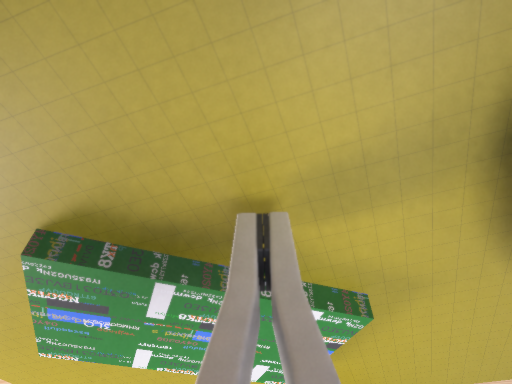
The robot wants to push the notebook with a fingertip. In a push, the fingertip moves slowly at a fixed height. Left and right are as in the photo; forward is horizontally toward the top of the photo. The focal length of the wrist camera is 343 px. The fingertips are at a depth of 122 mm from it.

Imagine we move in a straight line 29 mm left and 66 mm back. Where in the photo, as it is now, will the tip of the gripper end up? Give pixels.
(202, 323)

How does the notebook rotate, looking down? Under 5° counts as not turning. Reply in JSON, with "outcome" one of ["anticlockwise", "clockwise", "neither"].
{"outcome": "neither"}

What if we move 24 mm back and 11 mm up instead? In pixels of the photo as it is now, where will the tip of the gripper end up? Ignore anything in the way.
(263, 299)

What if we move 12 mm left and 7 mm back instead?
(231, 248)
